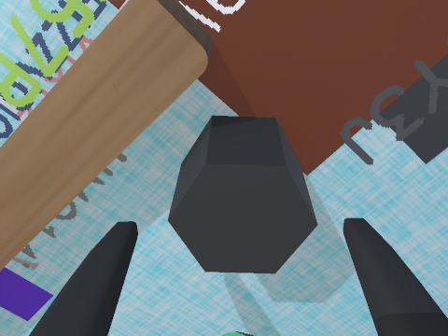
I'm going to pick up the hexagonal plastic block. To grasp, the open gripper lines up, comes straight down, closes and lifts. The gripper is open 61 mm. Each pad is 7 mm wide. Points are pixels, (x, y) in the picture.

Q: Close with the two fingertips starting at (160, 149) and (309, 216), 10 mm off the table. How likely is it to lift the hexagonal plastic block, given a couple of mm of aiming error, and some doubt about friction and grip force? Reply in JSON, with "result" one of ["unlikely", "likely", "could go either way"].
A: {"result": "likely"}
